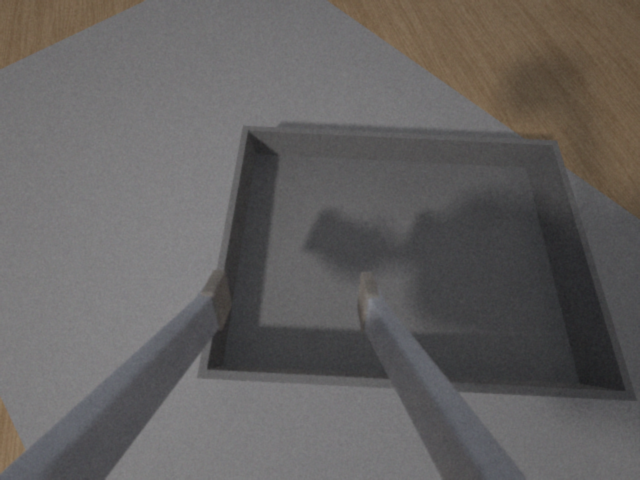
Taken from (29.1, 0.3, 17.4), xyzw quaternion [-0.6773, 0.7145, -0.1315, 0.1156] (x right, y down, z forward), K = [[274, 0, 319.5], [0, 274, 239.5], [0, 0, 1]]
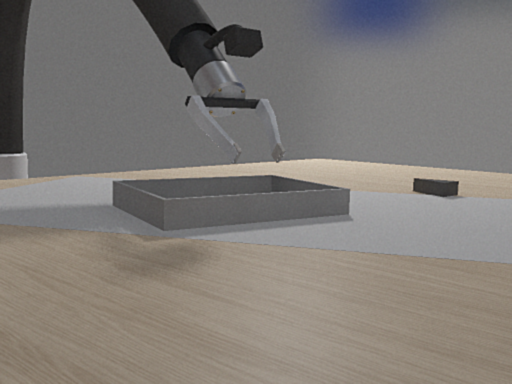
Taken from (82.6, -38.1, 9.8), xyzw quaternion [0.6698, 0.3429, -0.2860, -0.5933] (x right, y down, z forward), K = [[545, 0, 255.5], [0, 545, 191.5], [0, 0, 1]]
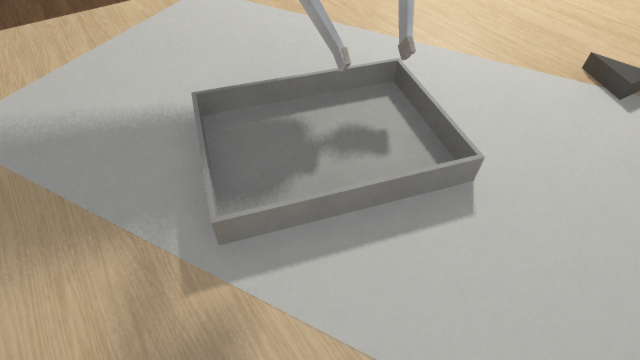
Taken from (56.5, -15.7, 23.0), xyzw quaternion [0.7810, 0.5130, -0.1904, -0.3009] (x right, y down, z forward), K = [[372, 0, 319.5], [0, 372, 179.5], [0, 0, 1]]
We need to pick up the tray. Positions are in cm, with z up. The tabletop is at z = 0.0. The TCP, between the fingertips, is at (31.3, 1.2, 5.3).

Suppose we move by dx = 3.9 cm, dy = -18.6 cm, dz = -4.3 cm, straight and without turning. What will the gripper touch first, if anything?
The tray

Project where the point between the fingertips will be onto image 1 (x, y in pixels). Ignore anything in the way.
(581, 226)

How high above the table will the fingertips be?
1.0 cm
